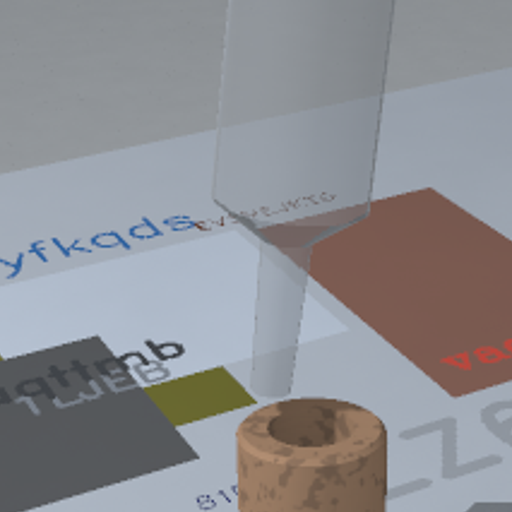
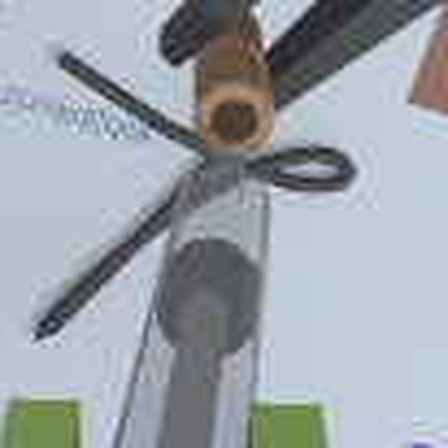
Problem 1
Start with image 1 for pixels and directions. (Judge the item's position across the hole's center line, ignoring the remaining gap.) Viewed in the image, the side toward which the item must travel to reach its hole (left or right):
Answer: Right
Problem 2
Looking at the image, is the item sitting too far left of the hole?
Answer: Yes
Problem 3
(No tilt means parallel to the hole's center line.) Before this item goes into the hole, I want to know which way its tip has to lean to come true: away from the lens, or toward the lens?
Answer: Away from the lens
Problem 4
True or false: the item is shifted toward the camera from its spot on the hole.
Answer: False
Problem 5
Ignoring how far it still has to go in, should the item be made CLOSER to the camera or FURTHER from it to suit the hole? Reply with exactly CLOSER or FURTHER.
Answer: CLOSER
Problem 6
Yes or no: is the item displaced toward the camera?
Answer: No
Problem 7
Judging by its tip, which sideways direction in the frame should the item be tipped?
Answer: Right
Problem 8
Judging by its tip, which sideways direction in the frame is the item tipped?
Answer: Left
